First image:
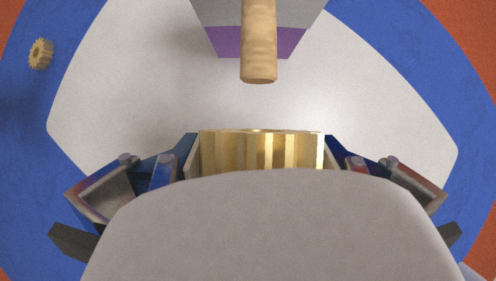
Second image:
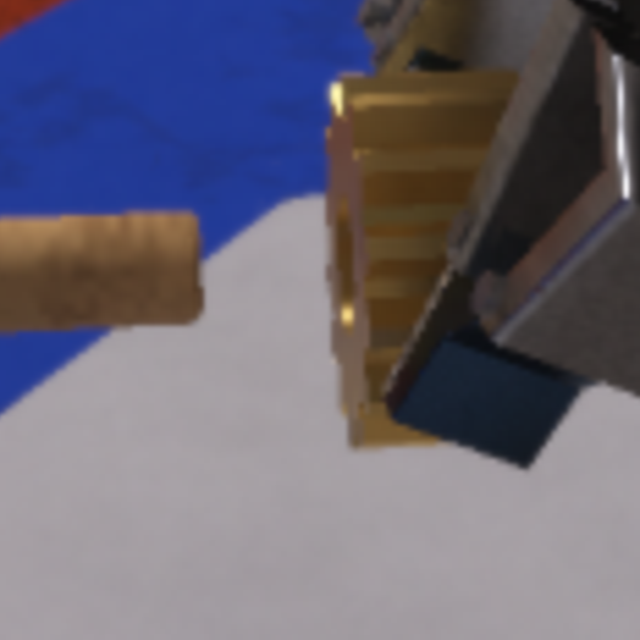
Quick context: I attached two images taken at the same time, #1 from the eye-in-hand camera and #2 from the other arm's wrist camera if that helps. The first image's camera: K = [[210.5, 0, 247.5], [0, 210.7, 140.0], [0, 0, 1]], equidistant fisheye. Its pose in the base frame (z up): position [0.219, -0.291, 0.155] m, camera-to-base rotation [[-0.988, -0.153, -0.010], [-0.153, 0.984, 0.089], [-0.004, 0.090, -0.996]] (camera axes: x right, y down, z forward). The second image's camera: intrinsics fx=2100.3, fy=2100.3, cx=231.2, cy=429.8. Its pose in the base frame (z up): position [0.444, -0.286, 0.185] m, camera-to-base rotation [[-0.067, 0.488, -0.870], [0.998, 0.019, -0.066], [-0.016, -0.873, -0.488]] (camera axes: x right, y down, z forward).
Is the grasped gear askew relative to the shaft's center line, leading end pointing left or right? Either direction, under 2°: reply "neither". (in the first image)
neither
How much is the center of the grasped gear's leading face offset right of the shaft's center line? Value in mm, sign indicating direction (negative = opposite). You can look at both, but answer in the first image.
1
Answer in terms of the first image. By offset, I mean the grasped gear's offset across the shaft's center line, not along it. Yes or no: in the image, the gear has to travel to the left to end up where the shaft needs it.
Yes
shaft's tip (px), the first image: [258, 81]
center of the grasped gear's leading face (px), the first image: [261, 130]
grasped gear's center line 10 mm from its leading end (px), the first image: [260, 157]
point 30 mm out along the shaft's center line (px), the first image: [257, 165]
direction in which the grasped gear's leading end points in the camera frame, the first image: [0.01, -1.00, -0.09]
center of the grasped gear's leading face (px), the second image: [345, 265]
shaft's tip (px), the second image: [199, 267]
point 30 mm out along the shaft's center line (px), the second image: [450, 255]
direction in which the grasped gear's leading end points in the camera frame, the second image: [-1.00, 0.05, -0.06]
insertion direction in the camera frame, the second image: [-1.00, 0.05, -0.06]
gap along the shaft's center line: 18 mm
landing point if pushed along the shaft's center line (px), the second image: [199, 271]
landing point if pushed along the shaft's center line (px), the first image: [262, 82]
